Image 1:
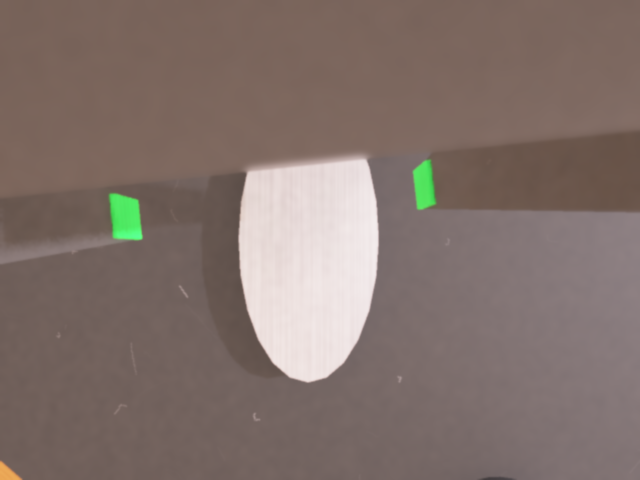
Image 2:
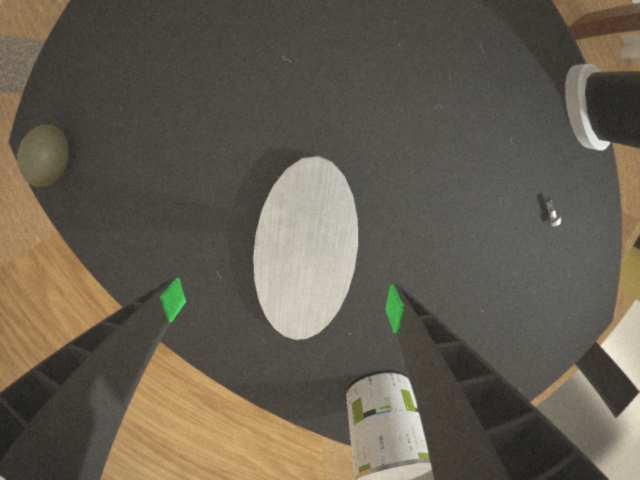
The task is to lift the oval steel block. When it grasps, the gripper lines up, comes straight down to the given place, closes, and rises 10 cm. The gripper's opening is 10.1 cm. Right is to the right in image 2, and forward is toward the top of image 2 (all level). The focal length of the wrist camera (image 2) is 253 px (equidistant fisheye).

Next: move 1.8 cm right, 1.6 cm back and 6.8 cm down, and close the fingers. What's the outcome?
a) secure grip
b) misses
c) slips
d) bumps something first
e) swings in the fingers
a

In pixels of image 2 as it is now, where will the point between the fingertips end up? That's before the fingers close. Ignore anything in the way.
(317, 260)

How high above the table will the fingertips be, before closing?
0.4 cm
